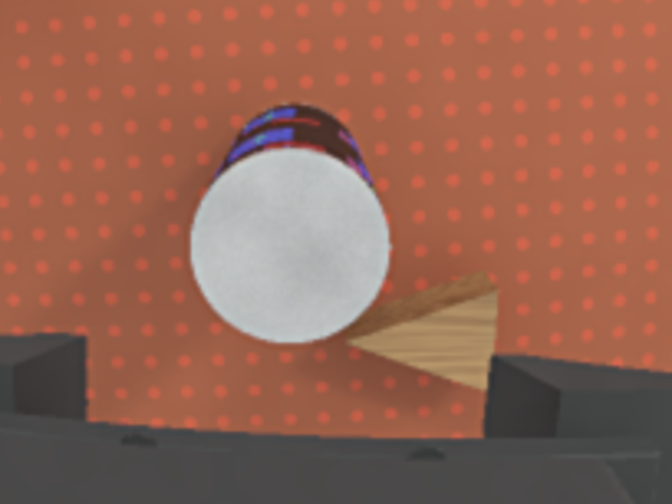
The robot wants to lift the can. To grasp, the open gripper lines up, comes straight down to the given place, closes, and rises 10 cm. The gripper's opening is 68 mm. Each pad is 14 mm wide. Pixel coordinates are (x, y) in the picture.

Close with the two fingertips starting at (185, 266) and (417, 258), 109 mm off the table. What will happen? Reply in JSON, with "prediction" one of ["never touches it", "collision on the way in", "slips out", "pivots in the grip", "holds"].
{"prediction": "holds"}
